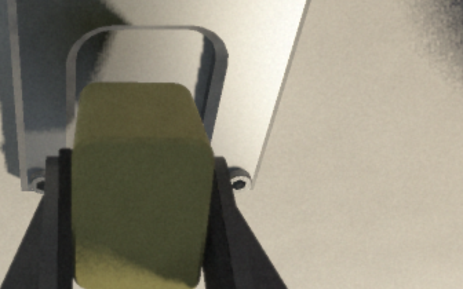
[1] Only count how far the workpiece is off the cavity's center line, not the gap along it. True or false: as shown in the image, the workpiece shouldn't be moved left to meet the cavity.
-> True

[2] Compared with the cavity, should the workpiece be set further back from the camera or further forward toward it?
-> Further forward

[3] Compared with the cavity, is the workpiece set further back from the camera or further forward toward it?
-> Further back

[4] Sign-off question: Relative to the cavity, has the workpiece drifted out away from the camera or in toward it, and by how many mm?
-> Out away from the camera, 1.1 mm

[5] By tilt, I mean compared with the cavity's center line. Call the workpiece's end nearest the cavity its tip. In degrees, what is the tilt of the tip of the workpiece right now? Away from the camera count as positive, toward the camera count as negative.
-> +15°
